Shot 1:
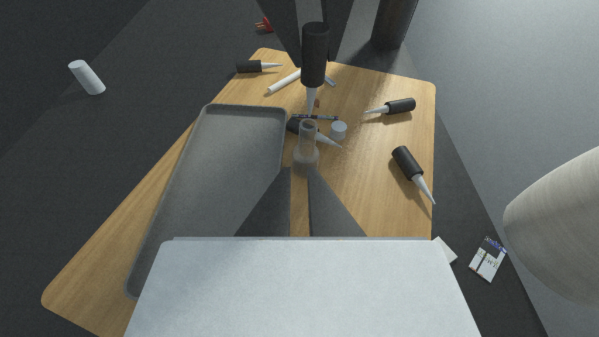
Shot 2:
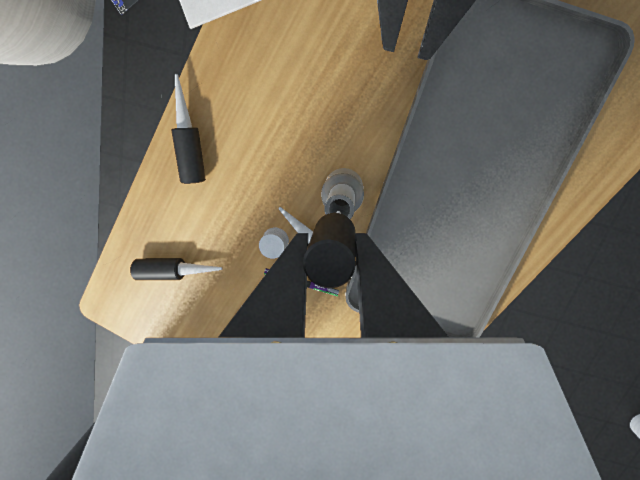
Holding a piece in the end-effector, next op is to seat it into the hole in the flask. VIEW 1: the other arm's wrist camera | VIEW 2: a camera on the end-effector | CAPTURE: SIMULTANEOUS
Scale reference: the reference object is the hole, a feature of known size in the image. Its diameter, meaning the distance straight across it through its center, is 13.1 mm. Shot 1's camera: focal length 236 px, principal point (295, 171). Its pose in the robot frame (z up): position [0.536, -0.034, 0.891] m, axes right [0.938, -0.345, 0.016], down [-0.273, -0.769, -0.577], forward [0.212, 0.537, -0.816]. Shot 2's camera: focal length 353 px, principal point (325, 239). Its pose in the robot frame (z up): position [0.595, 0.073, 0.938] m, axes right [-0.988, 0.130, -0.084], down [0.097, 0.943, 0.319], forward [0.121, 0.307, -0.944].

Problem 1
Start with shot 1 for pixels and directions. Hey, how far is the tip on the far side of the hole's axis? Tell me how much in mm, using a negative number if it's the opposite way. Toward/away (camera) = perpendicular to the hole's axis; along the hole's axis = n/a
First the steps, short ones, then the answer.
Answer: Shot 1: tip at (309, 116), hole at (308, 124)
Shot 2: tip at (338, 212), hole at (339, 209)
Let g be the gap along the axis, d the offset away from shot 1's camera, and s the offset to the right in shot 1
s ≈ 0.2 mm
In shot 1 it looks 7.5 mm out along the axis: 0.73 g + 0.69 d = 7.5
In shot 2 it looks 2.0 mm out along the axis: 0.24 g + 0.96 d - 0.13 s = 2.0
Solving: g = 10.8 mm, d = -0.6 mm
Final answer: -0.6
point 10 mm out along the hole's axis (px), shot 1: (309, 116)
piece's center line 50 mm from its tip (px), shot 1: (313, 67)
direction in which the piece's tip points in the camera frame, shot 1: [-0.01, 0.58, 0.82]
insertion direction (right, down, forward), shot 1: [-0.02, 0.58, 0.82]
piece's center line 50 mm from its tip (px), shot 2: (333, 240)
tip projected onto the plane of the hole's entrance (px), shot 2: (339, 208)
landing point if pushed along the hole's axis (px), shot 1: (308, 124)
